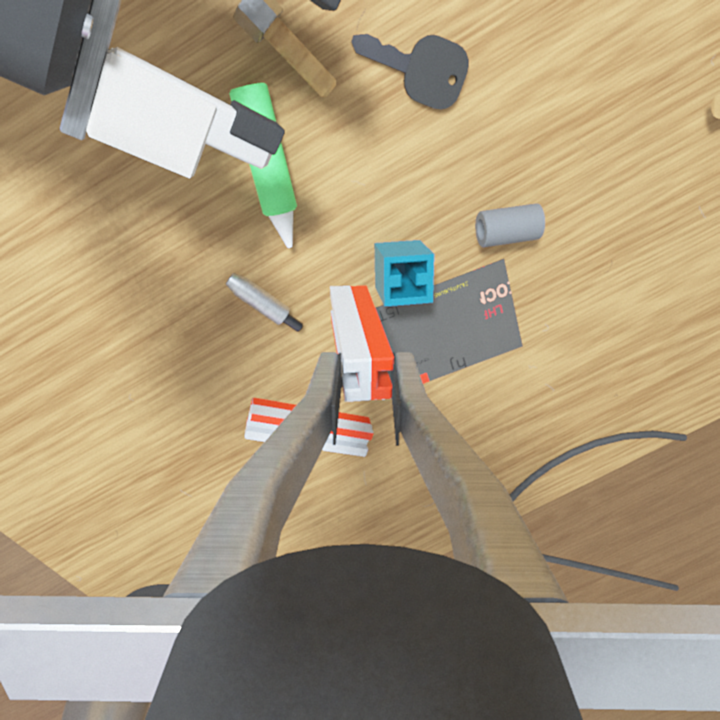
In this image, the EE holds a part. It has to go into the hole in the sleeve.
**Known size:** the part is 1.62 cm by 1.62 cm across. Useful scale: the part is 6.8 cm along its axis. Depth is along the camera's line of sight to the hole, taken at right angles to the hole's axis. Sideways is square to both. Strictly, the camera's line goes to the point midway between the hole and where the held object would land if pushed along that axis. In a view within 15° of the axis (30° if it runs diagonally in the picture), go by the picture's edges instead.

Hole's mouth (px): (408, 280)
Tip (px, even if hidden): (348, 302)
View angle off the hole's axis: 22°
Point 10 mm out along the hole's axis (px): (414, 287)
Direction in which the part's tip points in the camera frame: [-0.12, -0.48, 0.87]
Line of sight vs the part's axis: 23°
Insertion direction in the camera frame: [-0.13, -0.45, 0.88]
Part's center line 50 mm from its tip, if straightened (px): (364, 350)
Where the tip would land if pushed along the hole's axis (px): (347, 300)
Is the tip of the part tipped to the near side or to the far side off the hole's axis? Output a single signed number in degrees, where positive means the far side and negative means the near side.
-1
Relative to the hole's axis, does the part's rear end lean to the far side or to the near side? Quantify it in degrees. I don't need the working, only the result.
Far side, 1°
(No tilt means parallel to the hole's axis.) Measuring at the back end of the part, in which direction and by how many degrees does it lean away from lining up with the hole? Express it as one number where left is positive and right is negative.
+2°
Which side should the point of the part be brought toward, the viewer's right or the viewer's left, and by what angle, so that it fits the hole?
The viewer's left, 2°
